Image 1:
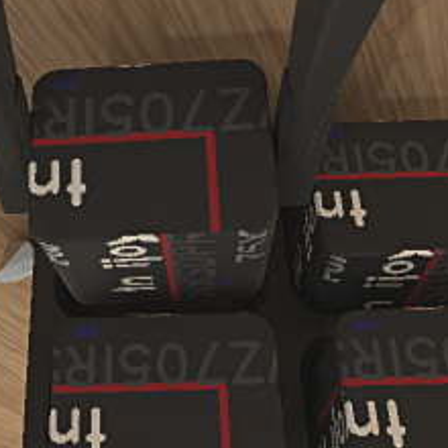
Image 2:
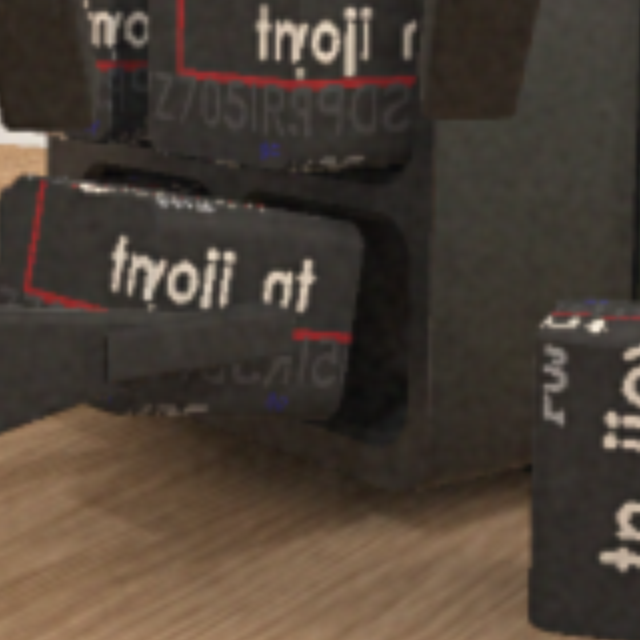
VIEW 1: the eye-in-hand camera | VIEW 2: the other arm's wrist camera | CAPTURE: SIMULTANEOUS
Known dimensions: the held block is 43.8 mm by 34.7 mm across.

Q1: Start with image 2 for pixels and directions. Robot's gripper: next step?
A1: Swing the held block's back end 9° down in the image and 6° farther from the camera, pivoting on its leading end. Shift the held block 2.6 mm down in the image. Then push it straight in.
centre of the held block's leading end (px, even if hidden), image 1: [164, 229]
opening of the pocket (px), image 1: [160, 240]
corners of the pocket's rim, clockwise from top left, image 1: [66, 177], [250, 172], [264, 309], [61, 314]
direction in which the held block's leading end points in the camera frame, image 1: [0.07, 0.35, 0.93]
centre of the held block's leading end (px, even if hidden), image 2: [270, 305]
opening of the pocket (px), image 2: [314, 313]
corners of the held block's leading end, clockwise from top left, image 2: [210, 200], [366, 229], [337, 421], [183, 374]
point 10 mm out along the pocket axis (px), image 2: [272, 319]
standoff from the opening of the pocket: 9.8 mm
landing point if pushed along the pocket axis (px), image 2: [312, 299]
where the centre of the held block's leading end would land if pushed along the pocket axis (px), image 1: [164, 248]
